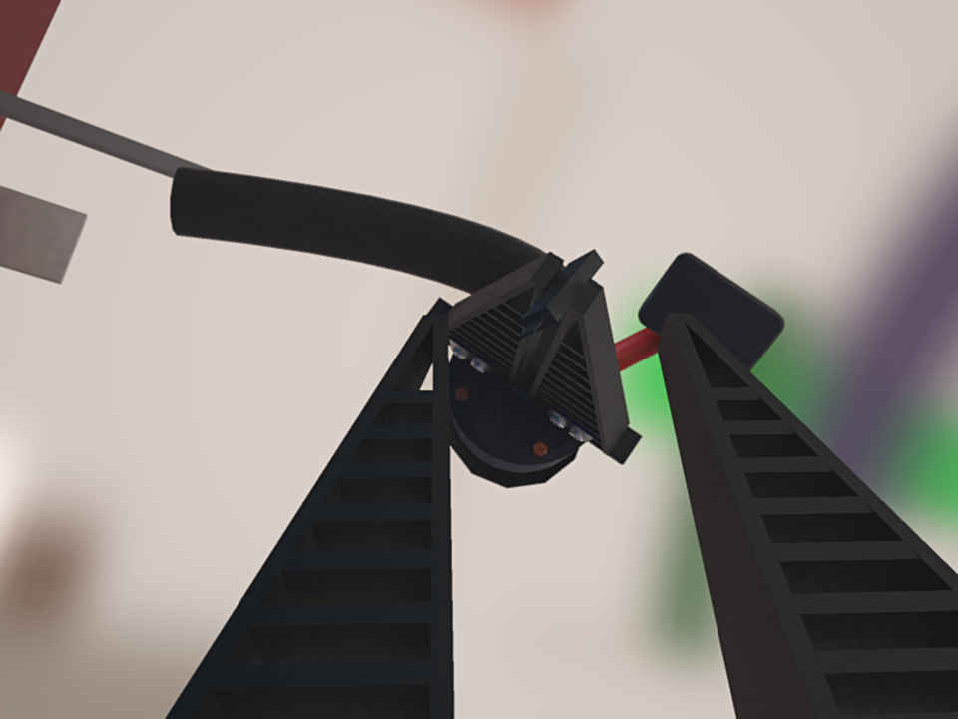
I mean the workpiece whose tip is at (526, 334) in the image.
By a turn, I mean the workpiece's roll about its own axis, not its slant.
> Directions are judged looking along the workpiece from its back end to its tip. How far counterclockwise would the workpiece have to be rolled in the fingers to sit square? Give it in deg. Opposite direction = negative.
-25
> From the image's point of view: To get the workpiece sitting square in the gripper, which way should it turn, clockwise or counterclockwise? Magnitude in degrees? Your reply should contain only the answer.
25° counterclockwise
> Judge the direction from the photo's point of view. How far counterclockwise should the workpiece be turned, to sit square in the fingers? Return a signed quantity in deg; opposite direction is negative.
25
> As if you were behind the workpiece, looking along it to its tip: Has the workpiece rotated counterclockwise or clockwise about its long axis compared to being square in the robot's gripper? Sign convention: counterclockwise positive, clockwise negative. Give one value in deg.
25
